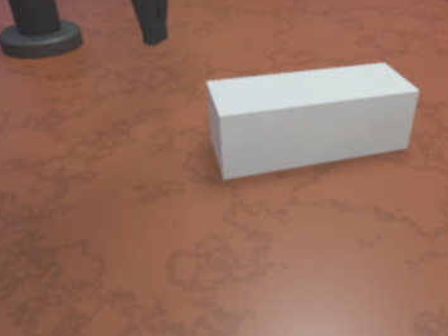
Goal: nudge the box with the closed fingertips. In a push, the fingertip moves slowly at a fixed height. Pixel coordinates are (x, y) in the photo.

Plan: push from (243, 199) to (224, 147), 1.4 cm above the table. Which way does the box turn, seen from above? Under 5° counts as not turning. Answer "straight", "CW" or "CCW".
CW
